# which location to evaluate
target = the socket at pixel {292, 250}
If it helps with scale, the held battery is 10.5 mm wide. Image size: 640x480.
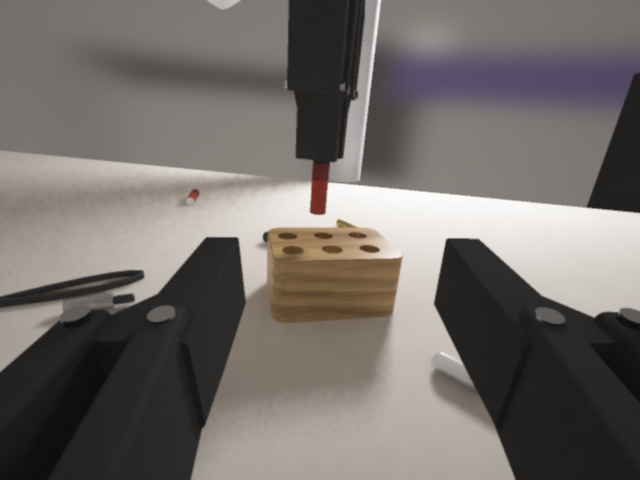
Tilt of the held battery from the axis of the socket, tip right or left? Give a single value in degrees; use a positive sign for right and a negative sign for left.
0

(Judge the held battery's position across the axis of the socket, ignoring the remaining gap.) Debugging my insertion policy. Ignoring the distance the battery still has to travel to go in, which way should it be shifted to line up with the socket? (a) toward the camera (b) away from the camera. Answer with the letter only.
a

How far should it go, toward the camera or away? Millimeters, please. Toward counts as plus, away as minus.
+25 mm

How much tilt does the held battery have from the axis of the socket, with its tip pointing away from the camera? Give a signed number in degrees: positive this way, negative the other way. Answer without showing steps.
-1

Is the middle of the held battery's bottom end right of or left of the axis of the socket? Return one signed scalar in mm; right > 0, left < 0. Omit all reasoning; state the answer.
14

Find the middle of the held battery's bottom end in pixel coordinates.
[317, 213]

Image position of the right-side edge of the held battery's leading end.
[325, 213]

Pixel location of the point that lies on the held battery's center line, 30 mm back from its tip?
[321, 165]

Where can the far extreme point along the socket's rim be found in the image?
[293, 246]

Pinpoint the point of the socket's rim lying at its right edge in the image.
[303, 250]

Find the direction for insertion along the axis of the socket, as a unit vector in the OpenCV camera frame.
[-0.07, 0.93, 0.35]

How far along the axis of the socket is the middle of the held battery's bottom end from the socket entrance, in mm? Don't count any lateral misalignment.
16 mm

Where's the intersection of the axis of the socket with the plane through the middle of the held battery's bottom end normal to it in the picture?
[294, 223]

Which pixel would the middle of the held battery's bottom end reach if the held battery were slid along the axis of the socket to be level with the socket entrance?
[315, 237]
